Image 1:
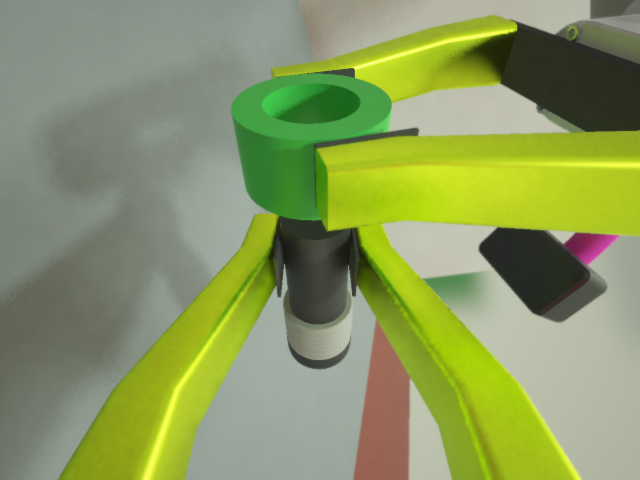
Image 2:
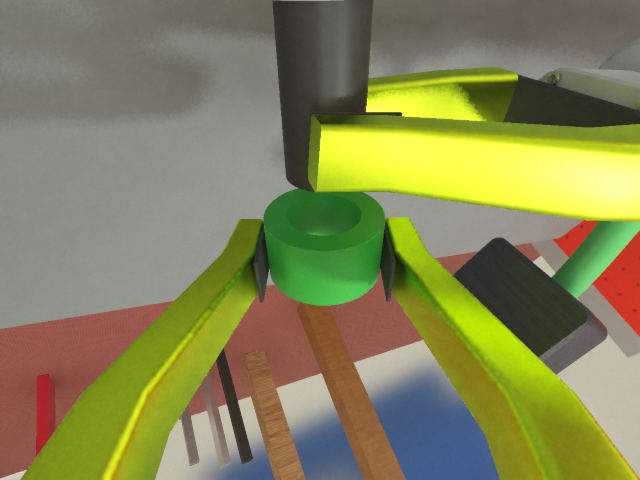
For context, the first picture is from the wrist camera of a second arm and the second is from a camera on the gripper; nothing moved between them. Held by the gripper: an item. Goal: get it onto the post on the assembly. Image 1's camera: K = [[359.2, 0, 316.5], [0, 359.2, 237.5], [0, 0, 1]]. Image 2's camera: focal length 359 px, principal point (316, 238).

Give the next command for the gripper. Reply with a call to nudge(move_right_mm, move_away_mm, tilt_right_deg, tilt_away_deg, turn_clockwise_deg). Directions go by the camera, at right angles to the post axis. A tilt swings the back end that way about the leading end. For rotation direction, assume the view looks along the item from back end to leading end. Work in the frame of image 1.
nudge(0.2, 0.0, 0, 0, 0)
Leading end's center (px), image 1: (313, 176)
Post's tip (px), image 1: (315, 215)
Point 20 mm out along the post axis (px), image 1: (313, 159)
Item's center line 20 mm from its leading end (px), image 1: (311, 108)
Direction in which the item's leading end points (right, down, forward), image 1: [0.02, 0.73, 0.68]
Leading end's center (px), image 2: (324, 213)
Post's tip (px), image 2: (324, 173)
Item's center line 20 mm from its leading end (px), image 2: (324, 260)
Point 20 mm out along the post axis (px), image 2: (324, 228)
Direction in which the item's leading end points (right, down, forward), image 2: [-0.02, -0.80, -0.60]
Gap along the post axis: 14.3 mm
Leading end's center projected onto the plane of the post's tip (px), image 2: (323, 173)
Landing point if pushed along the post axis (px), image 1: (314, 215)
